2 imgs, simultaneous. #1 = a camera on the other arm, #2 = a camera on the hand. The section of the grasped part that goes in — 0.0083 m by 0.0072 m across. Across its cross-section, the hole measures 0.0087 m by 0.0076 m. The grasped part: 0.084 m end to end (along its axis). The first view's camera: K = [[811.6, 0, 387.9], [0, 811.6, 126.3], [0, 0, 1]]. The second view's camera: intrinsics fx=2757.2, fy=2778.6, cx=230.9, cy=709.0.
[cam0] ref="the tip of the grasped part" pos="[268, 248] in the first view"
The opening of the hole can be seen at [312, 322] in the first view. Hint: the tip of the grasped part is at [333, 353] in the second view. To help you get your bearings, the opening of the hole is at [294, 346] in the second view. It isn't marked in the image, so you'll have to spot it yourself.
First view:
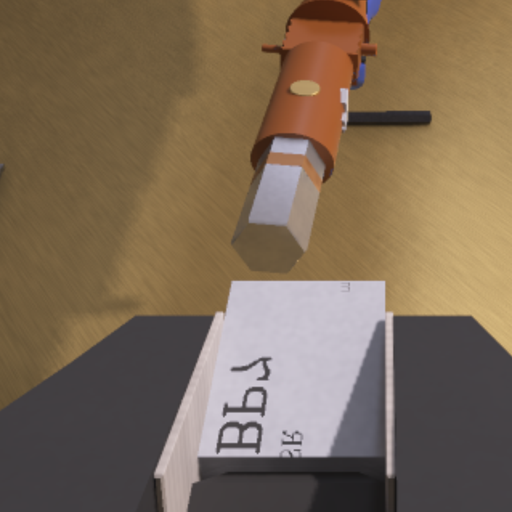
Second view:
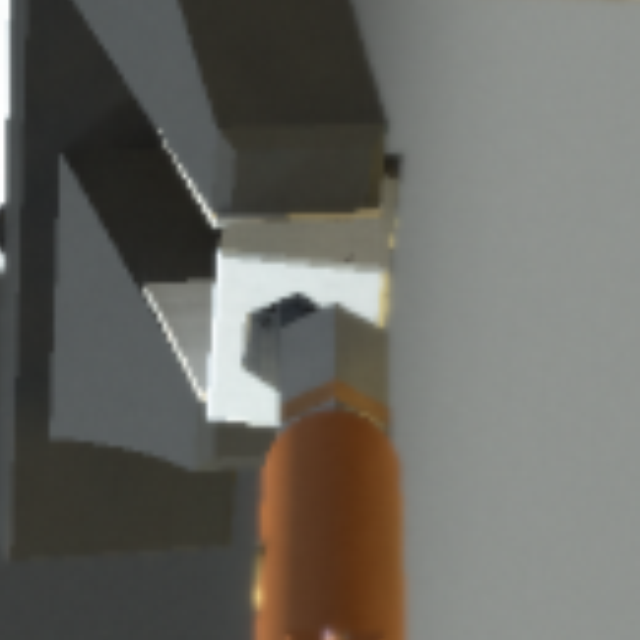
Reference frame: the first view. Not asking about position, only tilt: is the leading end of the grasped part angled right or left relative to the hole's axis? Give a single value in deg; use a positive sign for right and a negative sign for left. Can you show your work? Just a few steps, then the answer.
Leading end at [268, 248]
50 mm back along its center line: [326, 38]
If it were straight, that would be at [304, 18]
The difference has a component of 24.6 px right
At about 6.36 px/mm, that's 24.6 / 6.36 = 3.9 mm
Its back end leans asin(3.9 / 50) = 4° that way, so its leading end points left
Answer: -4

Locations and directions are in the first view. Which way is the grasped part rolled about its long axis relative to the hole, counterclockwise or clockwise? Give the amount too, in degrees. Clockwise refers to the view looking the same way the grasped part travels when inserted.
3 degrees counterclockwise

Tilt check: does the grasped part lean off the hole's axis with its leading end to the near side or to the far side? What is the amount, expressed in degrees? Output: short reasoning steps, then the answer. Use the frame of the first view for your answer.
Leading end at [268, 248]
50 mm back along its center line: [326, 38]
If it were straight, that would be at [304, 18]
The difference has a component of 17.0 px to the far side
At about 5.47 px/mm, that's 17.0 / 5.47 = 3.1 mm
Its back end leans asin(3.1 / 50) = 4° that way, so its leading end points to the near side
Answer: 4 degrees to the near side

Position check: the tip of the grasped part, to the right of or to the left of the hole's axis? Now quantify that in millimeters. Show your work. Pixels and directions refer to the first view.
Leading end at [268, 248], hole at [312, 322]
Gap along the axis ≈ 12.6 mm
Pushed straight in, it lands at [253, 344]
Its miss has a component of 56.3 px left
Scale that way ≈ 10.65 px/mm
Offset = 56.3 / 10.65 = 5.3 mm
Answer: 5.3 mm left

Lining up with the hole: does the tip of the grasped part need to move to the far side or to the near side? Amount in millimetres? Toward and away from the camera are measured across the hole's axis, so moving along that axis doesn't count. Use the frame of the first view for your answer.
4.0 mm to the near side

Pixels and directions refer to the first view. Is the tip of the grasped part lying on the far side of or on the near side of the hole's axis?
far side
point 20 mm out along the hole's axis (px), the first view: [324, 181]
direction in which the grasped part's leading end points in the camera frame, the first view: [-0.06, 0.54, -0.84]
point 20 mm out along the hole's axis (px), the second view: [270, 476]
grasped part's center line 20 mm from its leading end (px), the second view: [332, 515]
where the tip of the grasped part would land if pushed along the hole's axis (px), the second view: [345, 277]

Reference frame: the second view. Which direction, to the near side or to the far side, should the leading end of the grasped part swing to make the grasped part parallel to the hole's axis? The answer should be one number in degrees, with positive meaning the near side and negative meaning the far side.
-4
